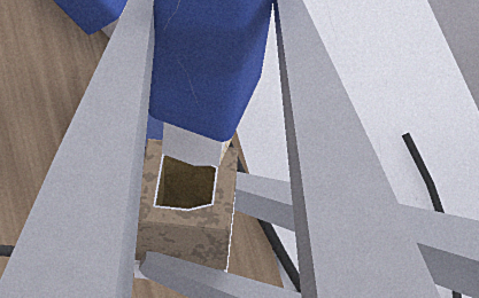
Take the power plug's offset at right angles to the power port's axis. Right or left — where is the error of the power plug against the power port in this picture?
Right
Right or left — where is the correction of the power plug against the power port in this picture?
Left
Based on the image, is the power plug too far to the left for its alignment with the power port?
No
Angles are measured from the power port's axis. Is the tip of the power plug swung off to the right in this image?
No.
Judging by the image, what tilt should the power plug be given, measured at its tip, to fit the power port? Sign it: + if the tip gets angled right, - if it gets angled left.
2.9°
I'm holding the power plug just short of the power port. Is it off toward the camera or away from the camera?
It's off toward the camera.
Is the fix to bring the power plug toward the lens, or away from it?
Away from the lens, 8.3 mm.
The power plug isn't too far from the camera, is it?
No, it isn't.
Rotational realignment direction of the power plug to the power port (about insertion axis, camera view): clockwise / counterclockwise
counterclockwise
